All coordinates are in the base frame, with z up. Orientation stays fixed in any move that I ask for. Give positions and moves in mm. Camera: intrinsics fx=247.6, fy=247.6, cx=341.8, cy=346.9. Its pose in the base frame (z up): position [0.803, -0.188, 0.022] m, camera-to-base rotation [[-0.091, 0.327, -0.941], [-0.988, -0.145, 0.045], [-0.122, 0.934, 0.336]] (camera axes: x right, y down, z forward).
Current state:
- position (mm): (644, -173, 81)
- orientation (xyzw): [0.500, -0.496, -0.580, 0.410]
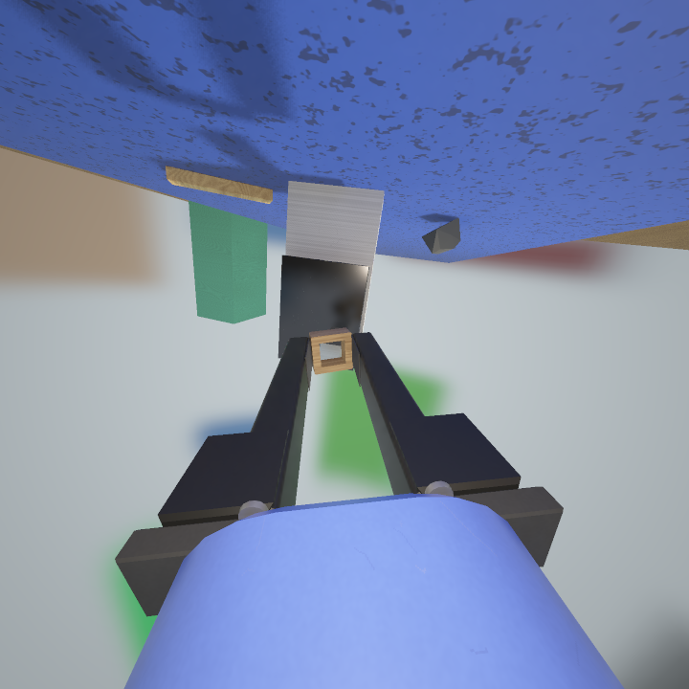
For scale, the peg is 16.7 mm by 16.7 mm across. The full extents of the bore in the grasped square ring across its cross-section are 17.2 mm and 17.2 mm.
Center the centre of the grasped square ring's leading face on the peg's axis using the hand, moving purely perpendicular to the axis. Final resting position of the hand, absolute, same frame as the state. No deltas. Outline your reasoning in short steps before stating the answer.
Now at (644, -173, 81)
Move by (0, 2, 13)
x: 644 + 0 = 644
y: -173 + 2 = -171
z: 81 + 13 = 94
Answer: (644, -171, 94)
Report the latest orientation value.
[0.500, -0.496, -0.580, 0.410]
